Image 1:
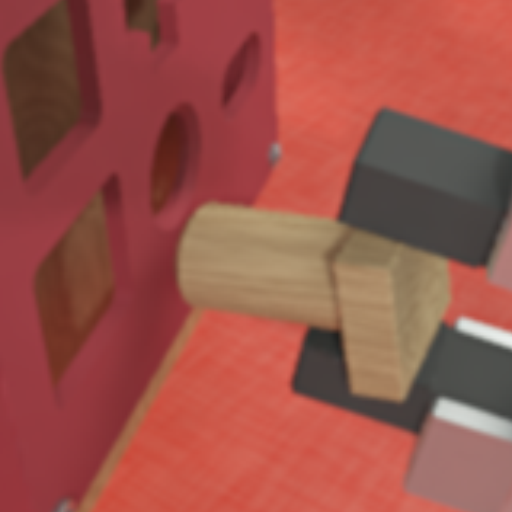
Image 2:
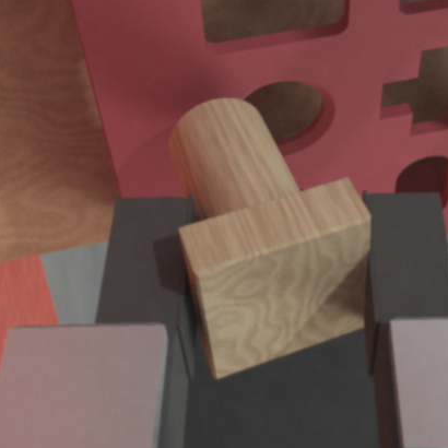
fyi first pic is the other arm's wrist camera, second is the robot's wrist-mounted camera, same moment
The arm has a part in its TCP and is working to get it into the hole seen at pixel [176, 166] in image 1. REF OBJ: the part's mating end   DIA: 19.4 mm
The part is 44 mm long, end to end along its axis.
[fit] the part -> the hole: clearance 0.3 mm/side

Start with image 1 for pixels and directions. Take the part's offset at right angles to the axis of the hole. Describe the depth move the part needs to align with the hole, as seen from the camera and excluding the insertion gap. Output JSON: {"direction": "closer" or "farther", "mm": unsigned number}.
{"direction": "closer", "mm": 4.3}

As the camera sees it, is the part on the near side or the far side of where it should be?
the far side

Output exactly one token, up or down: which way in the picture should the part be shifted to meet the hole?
up

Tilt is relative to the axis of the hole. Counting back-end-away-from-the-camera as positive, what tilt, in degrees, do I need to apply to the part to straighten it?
10 degrees
